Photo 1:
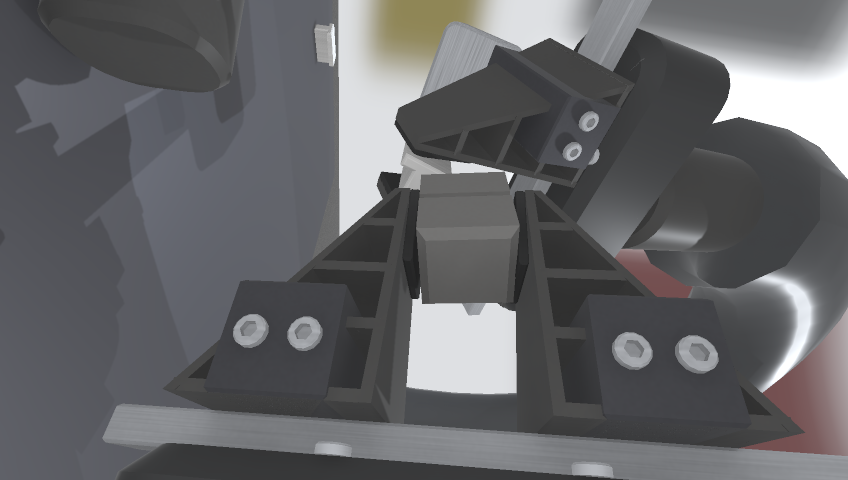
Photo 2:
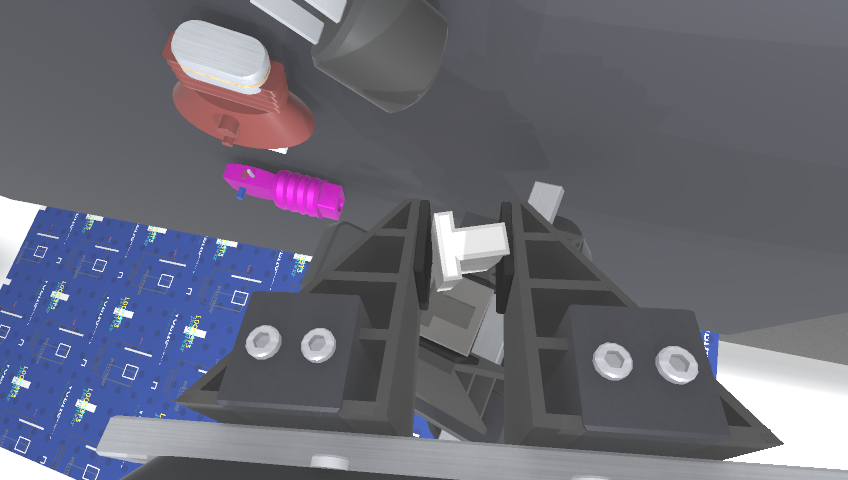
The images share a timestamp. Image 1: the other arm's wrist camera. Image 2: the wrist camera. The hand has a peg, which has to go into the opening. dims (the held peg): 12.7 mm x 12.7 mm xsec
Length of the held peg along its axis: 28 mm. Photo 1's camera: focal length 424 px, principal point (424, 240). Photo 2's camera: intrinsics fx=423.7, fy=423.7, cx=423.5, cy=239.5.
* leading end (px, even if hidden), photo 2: (458, 262)
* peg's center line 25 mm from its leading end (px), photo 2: (471, 244)
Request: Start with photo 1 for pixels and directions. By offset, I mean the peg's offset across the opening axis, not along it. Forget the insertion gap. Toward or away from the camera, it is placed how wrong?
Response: Too much toward the camera
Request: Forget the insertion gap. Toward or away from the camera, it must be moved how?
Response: Away from the camera
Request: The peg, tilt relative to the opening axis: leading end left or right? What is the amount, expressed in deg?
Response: right, 0.7°
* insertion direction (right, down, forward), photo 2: [0.09, 0.21, 0.97]
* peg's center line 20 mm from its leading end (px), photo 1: (420, 162)
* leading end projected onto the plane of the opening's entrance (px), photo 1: (415, 203)
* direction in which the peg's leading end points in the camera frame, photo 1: [-0.02, 0.48, -0.88]
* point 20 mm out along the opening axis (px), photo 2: (445, 303)
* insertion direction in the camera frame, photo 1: [-0.04, 0.57, -0.82]
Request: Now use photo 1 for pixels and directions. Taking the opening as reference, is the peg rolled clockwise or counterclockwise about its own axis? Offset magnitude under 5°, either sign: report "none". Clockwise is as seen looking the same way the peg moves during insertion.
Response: counterclockwise
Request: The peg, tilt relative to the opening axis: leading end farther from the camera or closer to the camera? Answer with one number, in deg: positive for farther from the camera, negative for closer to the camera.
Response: -6.1
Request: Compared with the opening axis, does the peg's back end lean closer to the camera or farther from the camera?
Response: farther
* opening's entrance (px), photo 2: (448, 308)
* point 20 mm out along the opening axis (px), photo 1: (460, 171)
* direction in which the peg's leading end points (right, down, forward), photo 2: [-0.02, 0.19, 0.98]
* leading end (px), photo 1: (417, 187)
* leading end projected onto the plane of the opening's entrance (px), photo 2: (458, 267)
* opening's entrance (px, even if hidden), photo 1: (462, 208)
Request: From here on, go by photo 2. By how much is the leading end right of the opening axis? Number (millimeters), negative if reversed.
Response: 2.9
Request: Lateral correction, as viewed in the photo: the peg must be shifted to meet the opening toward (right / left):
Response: Left
